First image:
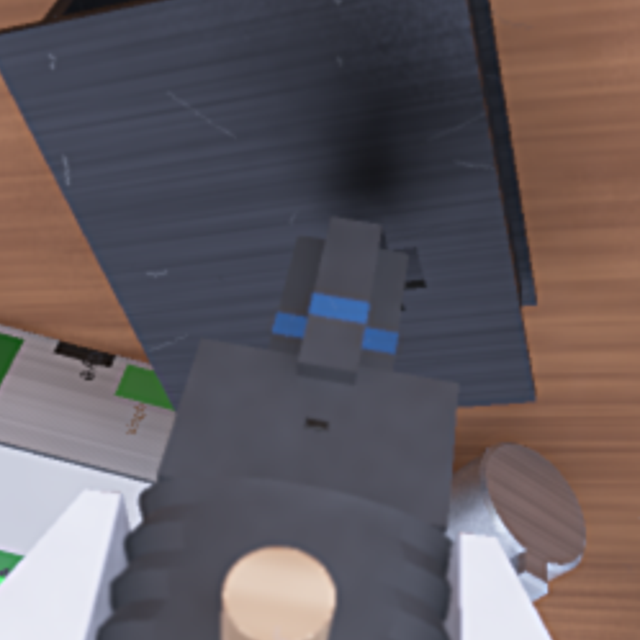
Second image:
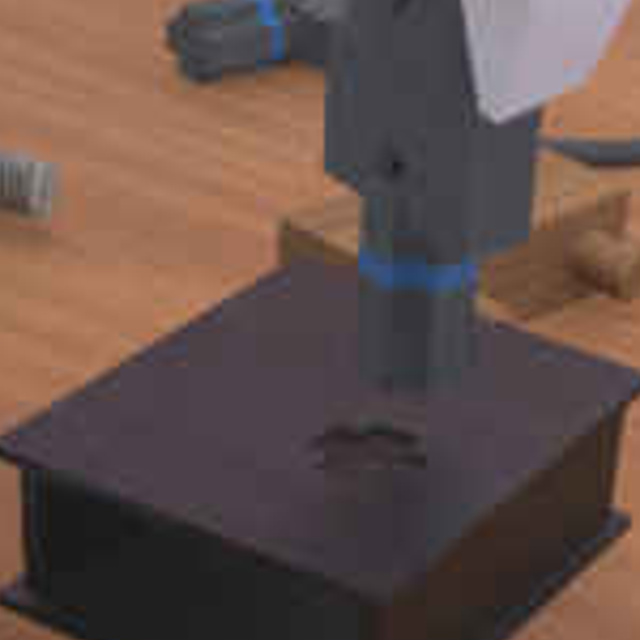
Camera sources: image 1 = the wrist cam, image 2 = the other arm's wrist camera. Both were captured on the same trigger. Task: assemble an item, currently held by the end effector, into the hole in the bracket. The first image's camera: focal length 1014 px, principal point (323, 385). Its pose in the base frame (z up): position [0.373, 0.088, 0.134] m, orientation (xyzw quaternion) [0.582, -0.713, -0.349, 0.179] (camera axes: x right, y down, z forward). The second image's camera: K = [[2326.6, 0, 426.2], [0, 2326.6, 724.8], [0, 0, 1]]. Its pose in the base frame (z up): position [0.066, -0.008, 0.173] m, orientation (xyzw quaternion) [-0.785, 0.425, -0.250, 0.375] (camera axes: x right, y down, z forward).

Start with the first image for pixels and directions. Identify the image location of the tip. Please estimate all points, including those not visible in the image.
(350, 262)
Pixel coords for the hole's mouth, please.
(369, 273)
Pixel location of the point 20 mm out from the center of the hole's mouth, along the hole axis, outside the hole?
(350, 374)
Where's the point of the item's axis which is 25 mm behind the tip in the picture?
(321, 407)
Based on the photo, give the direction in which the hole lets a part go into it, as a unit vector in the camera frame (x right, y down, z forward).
[0.15, -0.71, 0.69]
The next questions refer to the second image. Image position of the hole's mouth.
(369, 452)
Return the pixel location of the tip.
(412, 370)
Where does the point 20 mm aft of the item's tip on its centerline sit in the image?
(422, 225)
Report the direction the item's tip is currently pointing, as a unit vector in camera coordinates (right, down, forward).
[-0.06, 0.79, 0.61]
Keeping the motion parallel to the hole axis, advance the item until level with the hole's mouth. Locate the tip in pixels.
(407, 427)
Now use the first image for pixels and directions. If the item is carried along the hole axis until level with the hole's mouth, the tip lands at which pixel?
(358, 223)
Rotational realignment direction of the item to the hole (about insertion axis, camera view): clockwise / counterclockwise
counterclockwise
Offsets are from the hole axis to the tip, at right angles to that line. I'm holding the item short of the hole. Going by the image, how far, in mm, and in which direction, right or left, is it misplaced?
2.8 mm, left
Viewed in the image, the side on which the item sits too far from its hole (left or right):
Left
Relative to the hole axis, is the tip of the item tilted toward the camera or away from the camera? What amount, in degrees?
1° toward
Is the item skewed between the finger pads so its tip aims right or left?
Right
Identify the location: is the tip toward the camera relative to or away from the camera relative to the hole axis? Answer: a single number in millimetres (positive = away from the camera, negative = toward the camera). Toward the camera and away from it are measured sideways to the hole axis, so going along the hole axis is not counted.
-8.1
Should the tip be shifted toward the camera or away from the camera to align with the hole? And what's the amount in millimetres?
8.1 mm away
